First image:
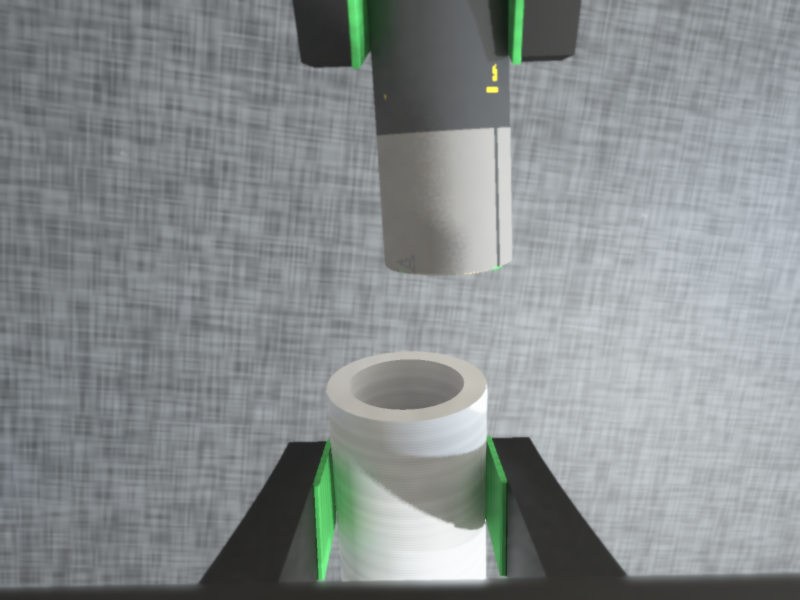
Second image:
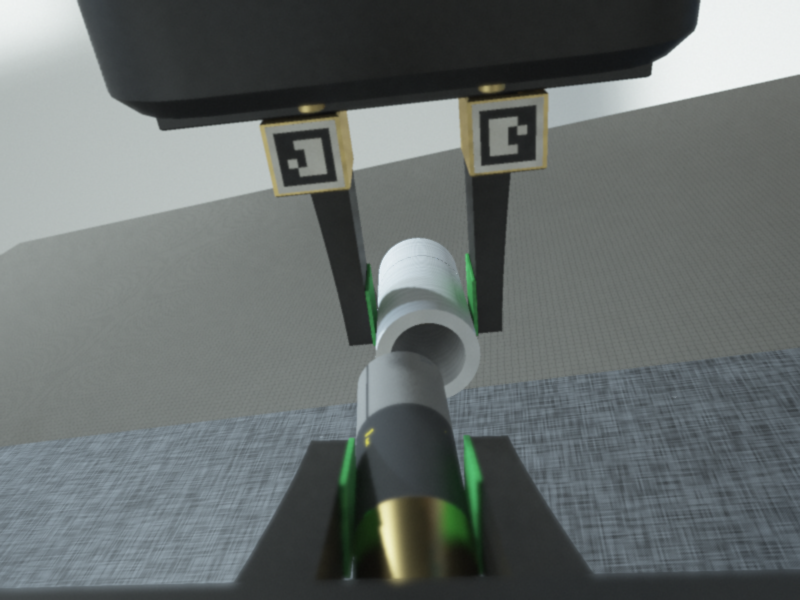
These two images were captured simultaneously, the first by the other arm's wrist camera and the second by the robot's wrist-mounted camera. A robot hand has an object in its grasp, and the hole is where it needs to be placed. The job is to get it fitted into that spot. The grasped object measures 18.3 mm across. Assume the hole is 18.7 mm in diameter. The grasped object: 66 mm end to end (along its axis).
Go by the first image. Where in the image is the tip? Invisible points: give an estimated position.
(448, 263)

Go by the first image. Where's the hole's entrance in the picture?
(406, 382)

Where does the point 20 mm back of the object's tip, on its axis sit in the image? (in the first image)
(442, 119)

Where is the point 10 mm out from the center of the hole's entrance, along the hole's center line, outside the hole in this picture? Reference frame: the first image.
(404, 324)

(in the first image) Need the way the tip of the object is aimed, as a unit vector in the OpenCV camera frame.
[0.06, 0.97, 0.25]

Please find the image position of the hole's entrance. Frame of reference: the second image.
(428, 357)

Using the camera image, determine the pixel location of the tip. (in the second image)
(400, 387)

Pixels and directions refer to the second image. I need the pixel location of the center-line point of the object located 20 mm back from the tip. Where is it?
(405, 448)

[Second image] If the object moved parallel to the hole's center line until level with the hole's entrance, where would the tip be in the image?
(399, 342)

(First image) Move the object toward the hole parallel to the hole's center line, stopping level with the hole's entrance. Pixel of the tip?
(449, 394)

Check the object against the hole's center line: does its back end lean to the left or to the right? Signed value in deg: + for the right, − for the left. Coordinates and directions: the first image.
-1

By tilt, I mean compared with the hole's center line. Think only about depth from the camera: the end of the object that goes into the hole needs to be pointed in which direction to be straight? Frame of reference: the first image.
Away from the camera

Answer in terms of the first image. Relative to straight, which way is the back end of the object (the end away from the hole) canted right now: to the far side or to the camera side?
Far side

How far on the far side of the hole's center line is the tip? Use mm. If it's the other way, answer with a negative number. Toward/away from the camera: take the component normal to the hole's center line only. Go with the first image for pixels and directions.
-4.7

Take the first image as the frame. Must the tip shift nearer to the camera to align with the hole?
no

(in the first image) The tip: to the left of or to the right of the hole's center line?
right

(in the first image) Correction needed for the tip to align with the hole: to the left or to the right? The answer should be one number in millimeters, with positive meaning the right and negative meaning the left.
-6.8
